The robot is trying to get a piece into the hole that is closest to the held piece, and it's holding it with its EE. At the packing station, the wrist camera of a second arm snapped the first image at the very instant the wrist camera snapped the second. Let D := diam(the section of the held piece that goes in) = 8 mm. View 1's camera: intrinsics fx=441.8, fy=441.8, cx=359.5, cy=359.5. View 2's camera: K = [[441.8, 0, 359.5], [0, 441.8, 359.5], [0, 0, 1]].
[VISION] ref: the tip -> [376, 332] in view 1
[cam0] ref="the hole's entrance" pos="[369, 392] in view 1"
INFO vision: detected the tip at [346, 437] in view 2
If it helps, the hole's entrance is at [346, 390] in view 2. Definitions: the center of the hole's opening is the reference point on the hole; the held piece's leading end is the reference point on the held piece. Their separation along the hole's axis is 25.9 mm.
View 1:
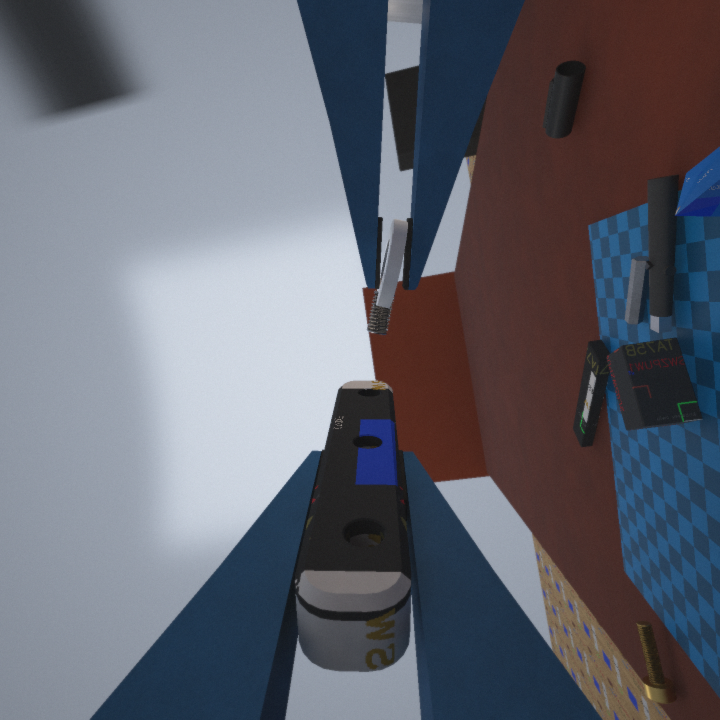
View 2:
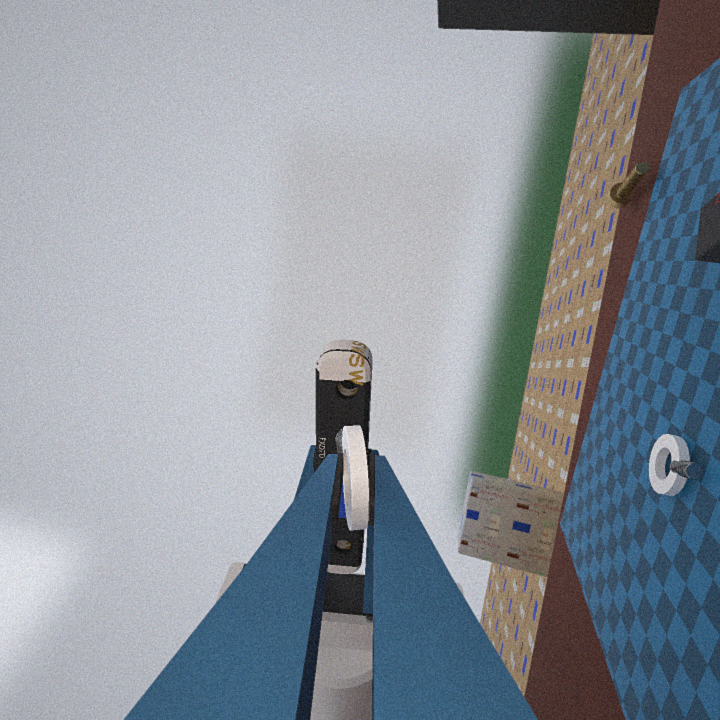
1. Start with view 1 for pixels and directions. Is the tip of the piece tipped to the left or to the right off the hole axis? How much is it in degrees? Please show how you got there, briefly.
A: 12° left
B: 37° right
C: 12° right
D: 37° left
Tip at [376, 332]
30 mm back along its center line: [393, 249]
If it were straight, that would be at [376, 248]
The difference has a component of 17.5 px to the right
At about 2.86 px/mm, that's 17.5 / 2.86 = 6.1 mm
Its back end leans asin(6.1 / 30) = 12° that way, so its tip points to the left
Answer: A
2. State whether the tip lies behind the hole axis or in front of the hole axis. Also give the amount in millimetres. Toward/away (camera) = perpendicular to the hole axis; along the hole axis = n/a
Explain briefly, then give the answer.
View 1: tip at [376, 332], hole at [369, 392]
View 2: tip at [346, 437], hole at [346, 390]
Let g be the gap along the axis, d the offset away from view 1's camera, and s the offset to the right in view 1
s ≈ 2.7 mm
In view 1 it looks 21.9 mm out along the axis: 0.93 g + 0.36 d = 21.9
In view 2 it looks 16.6 mm out along the axis: 0.45 g - 0.88 d - 0.18 s = 16.6
Solving: g = 25.9 mm, d = -6.2 mm
Answer: 6.2 mm in front
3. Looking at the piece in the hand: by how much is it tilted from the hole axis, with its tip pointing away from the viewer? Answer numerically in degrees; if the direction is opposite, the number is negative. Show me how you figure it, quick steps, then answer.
If it were straight, the piece would be seen about 77° from end-on
It's seen about 81° from end-on
Its back end leans 81 - 77 = 4° away from the viewer, so its tip points toward the viewer
Answer: -4
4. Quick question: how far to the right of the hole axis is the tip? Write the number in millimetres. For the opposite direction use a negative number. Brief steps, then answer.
Tip at [376, 332], hole at [369, 392]
Gap along the axis ≈ 25.9 mm
Pushed straight in, it lands at [376, 398]
Its miss has a component of 6.9 px to the right
Scale that way ≈ 2.56 px/mm
Offset = 6.9 / 2.56 = 2.7 mm
Answer: 2.7
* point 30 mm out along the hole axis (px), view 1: [369, 318]
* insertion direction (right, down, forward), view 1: [0.01, 0.96, 0.29]
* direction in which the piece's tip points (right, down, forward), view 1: [-0.19, 0.96, 0.22]
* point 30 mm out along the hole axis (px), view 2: [337, 427]
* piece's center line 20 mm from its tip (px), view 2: [352, 467]
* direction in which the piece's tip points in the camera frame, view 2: [-0.13, -0.31, 0.94]
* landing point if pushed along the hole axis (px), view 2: [353, 404]
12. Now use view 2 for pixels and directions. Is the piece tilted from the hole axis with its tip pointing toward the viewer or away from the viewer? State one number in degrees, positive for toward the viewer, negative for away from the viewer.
-6
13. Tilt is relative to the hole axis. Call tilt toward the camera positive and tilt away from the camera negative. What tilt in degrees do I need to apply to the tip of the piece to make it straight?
+6°
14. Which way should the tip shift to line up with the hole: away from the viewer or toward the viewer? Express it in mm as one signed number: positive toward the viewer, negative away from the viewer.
5.7
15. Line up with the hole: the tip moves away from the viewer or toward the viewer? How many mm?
5.7 mm toward
